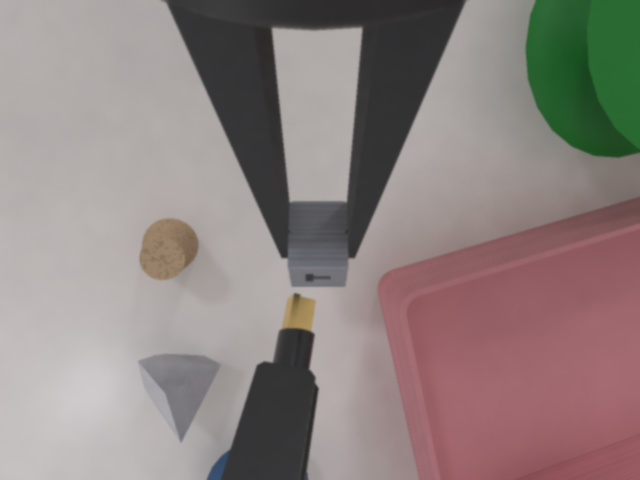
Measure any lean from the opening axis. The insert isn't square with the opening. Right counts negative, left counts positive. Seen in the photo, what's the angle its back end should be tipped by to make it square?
-9°
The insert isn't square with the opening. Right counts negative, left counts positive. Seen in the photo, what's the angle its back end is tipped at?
9°
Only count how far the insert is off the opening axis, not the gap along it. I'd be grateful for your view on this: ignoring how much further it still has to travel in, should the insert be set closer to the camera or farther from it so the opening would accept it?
farther
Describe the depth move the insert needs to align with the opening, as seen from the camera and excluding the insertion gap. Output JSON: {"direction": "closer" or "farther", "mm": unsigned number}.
{"direction": "farther", "mm": 6}
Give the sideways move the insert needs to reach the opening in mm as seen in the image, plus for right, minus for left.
+5 mm
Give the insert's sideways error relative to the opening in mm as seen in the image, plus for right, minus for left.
-5 mm
